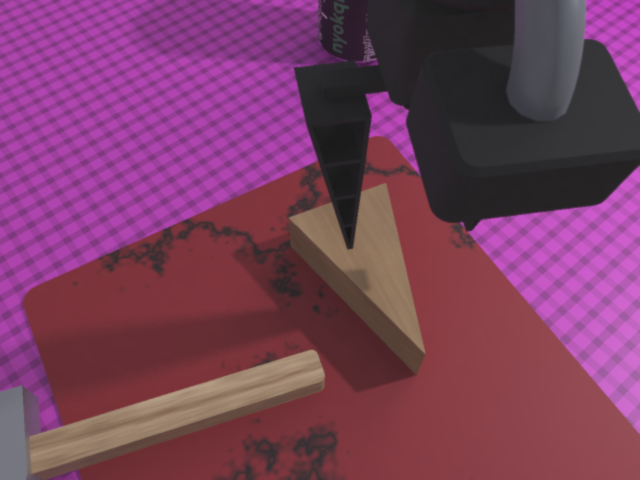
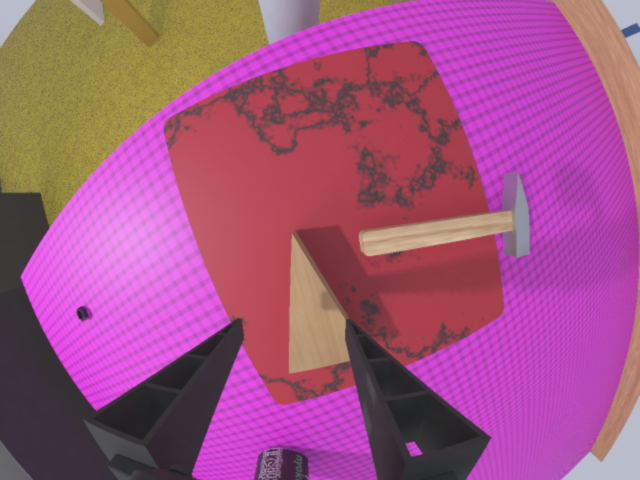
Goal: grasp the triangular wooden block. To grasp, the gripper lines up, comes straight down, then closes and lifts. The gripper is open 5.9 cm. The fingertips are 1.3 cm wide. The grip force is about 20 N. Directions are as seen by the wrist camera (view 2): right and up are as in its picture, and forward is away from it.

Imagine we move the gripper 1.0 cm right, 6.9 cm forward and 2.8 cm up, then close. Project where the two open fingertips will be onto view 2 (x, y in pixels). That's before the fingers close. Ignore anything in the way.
(278, 268) and (349, 267)

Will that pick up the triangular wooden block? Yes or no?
Yes

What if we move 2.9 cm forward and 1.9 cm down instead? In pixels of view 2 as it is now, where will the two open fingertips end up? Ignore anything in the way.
(256, 340) and (340, 340)

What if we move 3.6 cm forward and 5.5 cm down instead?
(262, 378) and (338, 378)

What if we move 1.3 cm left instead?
(222, 326) and (322, 329)

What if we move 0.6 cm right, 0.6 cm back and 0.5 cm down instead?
(251, 340) and (356, 340)
